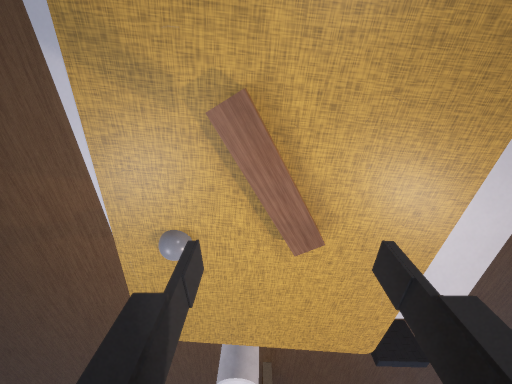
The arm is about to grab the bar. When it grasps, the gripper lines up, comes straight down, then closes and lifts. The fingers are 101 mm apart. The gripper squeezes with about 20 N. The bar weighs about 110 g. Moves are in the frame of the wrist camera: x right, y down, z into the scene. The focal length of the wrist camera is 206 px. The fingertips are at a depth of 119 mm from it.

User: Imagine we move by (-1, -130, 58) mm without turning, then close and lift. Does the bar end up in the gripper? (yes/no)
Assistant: no

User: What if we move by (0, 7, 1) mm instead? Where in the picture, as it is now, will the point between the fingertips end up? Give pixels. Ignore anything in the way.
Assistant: (288, 267)

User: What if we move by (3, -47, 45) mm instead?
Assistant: (283, 179)

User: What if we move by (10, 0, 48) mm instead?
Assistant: (290, 237)

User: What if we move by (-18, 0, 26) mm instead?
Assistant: (256, 243)

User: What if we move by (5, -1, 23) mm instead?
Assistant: (290, 244)

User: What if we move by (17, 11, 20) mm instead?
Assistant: (309, 262)

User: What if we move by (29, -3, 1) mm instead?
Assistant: (336, 249)

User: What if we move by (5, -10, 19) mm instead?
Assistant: (291, 232)
